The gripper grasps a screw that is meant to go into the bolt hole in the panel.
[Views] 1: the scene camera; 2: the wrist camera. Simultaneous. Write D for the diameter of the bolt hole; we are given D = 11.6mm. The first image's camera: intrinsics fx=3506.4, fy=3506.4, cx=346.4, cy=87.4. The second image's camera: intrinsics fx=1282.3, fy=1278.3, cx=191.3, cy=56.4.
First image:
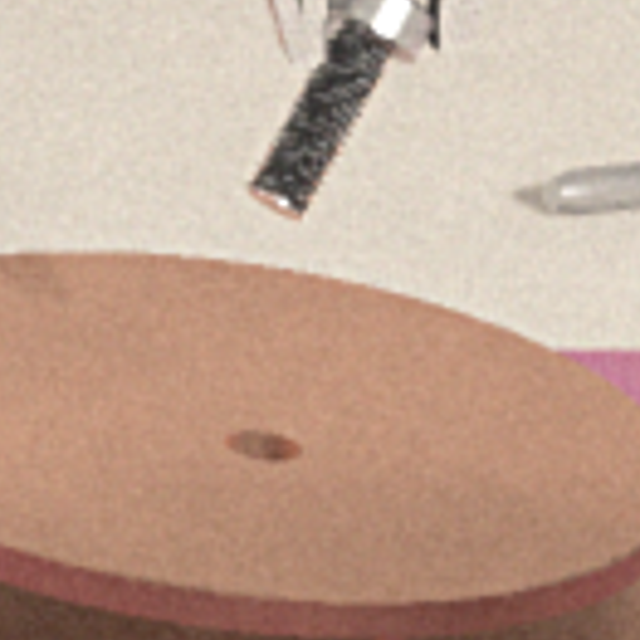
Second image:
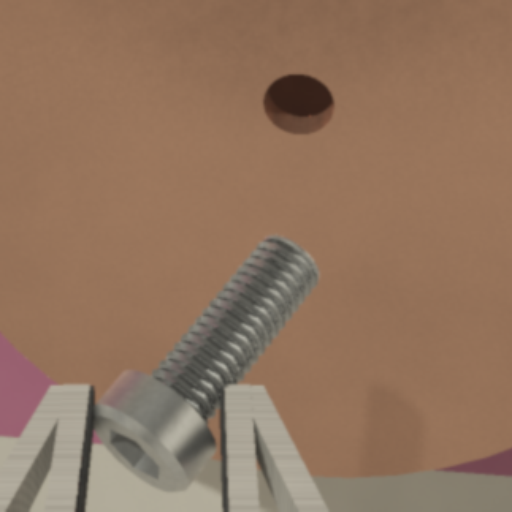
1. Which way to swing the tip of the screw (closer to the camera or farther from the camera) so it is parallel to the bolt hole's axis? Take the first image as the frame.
farther

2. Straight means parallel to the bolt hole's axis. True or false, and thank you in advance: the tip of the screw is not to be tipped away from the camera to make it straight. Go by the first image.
False

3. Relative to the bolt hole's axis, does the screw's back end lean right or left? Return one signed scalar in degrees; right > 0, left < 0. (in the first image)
21

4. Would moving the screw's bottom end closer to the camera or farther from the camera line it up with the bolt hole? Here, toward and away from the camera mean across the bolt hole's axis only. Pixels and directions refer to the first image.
closer

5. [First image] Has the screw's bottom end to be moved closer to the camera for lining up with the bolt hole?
yes

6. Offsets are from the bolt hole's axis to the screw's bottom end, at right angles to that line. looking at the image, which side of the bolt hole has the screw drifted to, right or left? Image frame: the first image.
left

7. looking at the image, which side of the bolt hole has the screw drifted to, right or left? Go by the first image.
left
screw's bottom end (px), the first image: (273, 205)
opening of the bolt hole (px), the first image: (262, 445)
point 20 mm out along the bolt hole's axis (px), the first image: (281, 317)
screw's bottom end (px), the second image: (292, 258)
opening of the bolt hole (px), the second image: (298, 104)
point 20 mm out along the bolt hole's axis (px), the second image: (285, 173)
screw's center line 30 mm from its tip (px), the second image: (160, 421)
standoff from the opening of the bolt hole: 35.9 mm
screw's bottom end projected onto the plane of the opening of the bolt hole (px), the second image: (313, 123)
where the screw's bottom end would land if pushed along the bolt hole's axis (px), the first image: (240, 436)

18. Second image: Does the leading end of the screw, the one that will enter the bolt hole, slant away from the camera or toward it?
toward

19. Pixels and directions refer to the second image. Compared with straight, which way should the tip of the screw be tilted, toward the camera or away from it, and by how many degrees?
Away from the camera, 21°

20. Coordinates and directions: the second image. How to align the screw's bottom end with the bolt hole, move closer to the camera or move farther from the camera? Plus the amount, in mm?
closer, 3.0 mm

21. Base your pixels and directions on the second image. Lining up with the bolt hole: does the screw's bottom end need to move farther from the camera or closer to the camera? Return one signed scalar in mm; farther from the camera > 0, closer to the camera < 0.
-3.0
